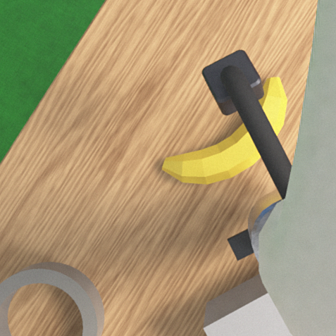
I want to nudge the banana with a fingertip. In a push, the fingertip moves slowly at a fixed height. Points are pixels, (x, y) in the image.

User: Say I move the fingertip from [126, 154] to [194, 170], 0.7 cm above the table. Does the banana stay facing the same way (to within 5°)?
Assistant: No
